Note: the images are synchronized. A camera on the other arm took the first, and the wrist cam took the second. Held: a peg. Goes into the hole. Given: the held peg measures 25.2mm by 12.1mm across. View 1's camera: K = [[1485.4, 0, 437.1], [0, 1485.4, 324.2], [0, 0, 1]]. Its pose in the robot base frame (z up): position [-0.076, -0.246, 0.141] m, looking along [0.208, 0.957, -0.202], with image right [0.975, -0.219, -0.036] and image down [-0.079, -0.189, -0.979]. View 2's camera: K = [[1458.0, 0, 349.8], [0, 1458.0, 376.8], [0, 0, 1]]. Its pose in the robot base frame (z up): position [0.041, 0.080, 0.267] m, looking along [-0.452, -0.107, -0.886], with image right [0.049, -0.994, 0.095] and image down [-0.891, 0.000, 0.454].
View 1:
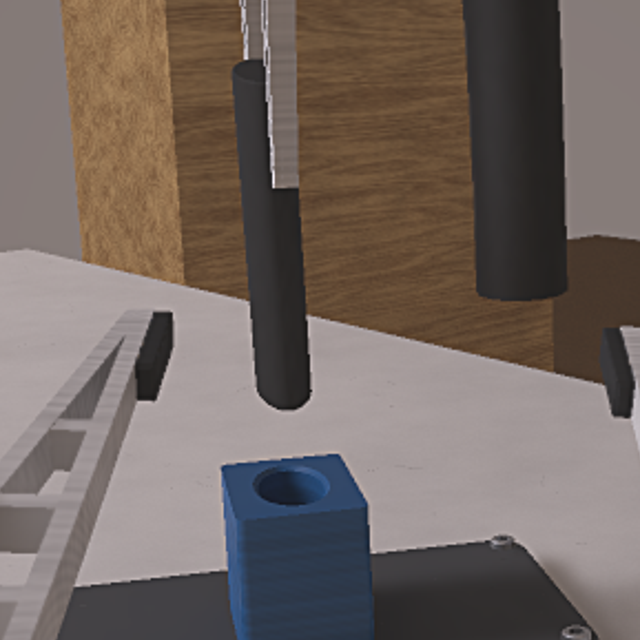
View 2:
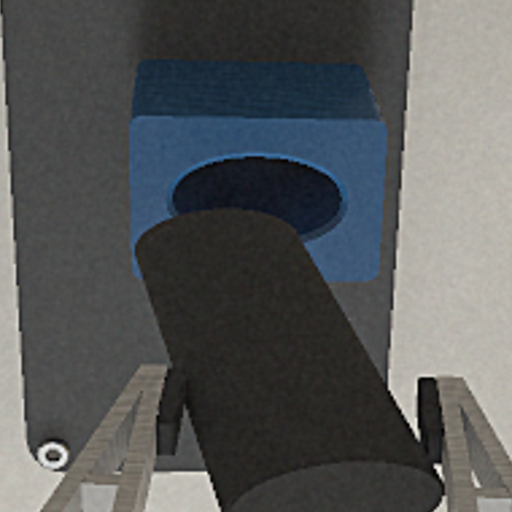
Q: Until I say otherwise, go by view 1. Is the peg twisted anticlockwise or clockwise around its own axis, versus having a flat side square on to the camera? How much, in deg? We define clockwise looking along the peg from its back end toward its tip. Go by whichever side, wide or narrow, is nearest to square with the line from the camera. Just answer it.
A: 6° anticlockwise

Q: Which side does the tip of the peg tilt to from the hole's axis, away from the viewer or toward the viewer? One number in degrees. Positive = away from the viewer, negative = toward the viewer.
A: +10

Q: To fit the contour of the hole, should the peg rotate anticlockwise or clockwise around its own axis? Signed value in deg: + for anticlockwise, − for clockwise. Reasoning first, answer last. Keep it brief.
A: Across its tip, its midline runs from (259, 391) to (308, 386)
Matched to the hole, that would run from (259, 391) to (308, 386)
So it's rolled about 0°
Answer: 0

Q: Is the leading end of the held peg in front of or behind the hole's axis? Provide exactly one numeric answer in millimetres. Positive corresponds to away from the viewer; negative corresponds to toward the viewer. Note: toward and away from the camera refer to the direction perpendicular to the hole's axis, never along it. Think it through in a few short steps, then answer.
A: View 1: tip at (283, 389), hole at (291, 484)
View 2: tip at (217, 245), hole at (257, 201)
Let g be the gap along the axis, d the offset away from view 1's camera, and s the offset to the right in view 1
s ≈ -0.4 mm
In view 1 it looks 21.3 mm out along the axis: 0.95 g + 0.3 d = 21.3
In view 2 it looks -6.8 mm across the axis (right is positive): -0.97 d + 0.23 s = -6.8
Solving: g = 20.2 mm, d = 6.9 mm
Answer: +6.9
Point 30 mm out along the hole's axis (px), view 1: (283, 352)
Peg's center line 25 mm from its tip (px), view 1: (276, 283)
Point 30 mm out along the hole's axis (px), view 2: (265, 273)
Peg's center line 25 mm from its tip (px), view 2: (250, 317)
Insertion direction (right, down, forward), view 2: [-0.10, -0.45, 0.89]
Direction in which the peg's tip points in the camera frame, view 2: [-0.26, -0.47, 0.84]
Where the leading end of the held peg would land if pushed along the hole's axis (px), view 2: (215, 198)
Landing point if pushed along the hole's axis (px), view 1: (288, 475)

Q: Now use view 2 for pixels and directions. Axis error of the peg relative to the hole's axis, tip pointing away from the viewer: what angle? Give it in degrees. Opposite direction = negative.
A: -3

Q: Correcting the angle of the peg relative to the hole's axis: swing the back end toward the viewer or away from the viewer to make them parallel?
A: Toward

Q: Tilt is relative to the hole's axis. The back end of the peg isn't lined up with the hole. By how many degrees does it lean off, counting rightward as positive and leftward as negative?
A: +10°

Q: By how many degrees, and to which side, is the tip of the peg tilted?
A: 10° to the left
